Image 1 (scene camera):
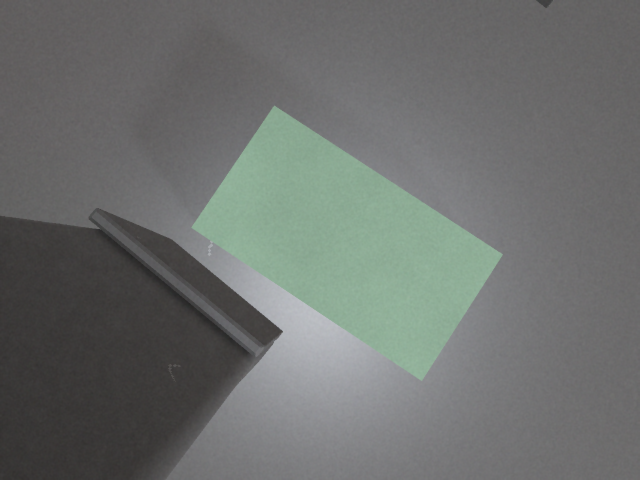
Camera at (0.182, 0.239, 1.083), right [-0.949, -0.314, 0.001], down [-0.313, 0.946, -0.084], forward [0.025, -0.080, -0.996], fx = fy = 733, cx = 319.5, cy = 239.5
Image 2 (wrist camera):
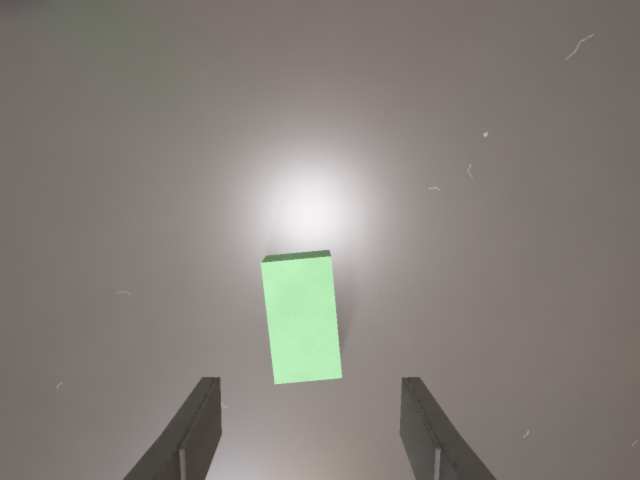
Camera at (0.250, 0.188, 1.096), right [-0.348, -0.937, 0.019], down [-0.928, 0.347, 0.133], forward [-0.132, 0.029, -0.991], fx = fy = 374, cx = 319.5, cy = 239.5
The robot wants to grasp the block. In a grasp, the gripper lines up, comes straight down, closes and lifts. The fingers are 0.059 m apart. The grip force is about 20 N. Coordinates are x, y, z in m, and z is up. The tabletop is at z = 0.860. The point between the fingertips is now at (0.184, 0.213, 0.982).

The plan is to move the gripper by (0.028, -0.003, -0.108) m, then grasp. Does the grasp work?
Yes.

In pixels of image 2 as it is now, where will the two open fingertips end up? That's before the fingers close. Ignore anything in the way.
(251, 261) and (349, 262)

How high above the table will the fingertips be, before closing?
0.013 m

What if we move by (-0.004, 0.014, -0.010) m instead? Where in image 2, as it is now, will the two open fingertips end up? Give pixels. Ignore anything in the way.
(197, 411) and (361, 411)
